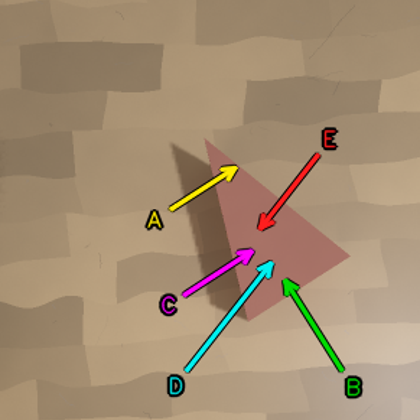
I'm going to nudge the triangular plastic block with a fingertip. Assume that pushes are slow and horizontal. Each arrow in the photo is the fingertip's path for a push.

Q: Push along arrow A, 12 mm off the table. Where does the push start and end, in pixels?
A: From (171, 208) to (235, 168)

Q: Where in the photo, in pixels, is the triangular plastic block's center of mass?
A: (266, 245)

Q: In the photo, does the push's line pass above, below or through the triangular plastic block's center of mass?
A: Above it

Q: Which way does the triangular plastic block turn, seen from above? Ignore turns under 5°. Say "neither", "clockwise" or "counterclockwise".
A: clockwise
